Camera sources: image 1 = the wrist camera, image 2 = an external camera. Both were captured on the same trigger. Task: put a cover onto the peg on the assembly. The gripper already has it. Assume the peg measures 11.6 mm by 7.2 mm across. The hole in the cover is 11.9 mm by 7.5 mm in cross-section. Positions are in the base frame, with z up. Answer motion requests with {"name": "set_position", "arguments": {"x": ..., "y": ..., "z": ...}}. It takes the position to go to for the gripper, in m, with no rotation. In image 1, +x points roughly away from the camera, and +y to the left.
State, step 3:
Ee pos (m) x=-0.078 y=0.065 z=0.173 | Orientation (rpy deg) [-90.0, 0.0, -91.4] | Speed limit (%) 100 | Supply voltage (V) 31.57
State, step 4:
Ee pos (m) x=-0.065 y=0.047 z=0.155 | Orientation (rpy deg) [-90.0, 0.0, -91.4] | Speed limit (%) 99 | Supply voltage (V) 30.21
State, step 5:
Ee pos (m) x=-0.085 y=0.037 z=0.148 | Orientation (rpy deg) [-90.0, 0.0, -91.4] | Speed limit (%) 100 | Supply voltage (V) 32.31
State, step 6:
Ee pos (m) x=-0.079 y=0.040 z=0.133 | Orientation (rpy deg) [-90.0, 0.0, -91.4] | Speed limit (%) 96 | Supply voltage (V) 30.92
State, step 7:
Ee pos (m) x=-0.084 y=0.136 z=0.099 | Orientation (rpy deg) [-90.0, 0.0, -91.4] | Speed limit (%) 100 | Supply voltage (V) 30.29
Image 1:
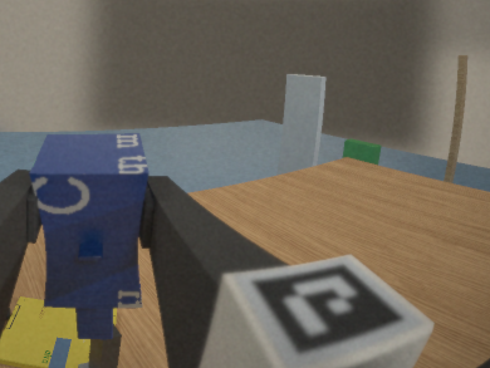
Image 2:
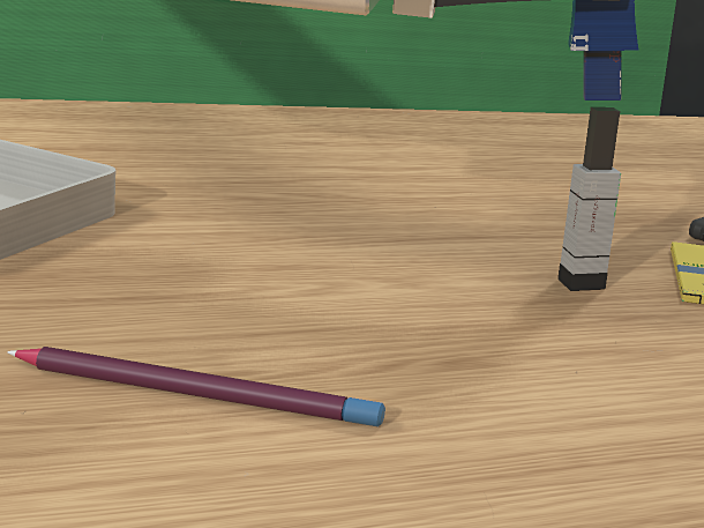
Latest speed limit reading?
100%
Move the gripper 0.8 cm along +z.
{"name": "set_position", "arguments": {"x": -0.084, "y": 0.136, "z": 0.107}}
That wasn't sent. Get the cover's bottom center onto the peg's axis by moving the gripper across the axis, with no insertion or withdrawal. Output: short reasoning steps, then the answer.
Now at x=-0.084 y=0.136 z=0.099
Move by x=0.002 y=-0.004 z=0.000
x: -0.084 + 0.002 = -0.082
y: 0.136 - 0.004 = 0.132
z: 0.099 + 0.000 = 0.099
=> {"name": "set_position", "arguments": {"x": -0.082, "y": 0.132, "z": 0.099}}
